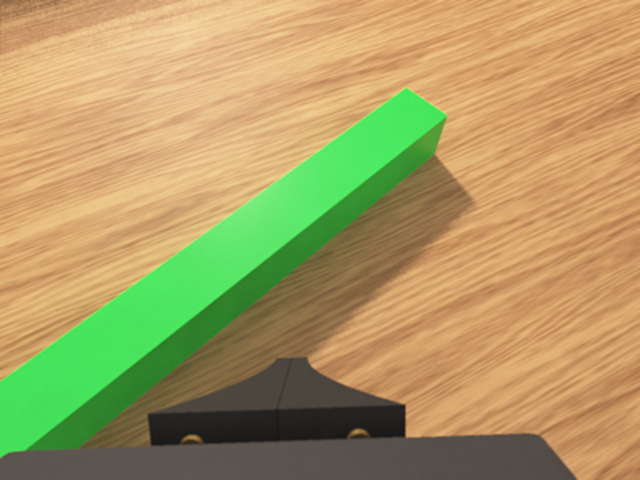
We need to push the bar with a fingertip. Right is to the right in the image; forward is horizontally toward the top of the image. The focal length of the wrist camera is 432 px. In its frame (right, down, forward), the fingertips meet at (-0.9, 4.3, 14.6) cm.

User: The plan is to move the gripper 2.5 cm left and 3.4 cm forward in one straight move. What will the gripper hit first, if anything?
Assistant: The bar

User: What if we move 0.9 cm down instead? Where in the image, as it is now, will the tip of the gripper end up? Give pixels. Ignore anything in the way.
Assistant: (295, 372)

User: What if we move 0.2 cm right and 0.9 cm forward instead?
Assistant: (299, 341)

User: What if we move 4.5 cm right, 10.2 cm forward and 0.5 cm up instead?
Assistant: (400, 127)

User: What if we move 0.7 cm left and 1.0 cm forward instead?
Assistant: (274, 338)

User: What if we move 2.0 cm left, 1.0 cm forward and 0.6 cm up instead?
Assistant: (233, 332)

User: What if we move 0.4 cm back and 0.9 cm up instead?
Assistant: (290, 371)
